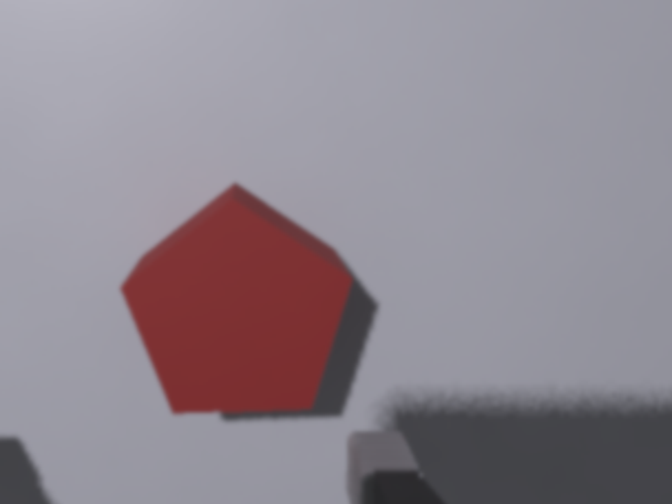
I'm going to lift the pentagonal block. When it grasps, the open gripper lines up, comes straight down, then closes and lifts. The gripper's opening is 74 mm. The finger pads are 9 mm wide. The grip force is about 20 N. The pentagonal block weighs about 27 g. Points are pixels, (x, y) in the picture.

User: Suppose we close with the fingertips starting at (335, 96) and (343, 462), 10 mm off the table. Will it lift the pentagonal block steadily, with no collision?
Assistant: No
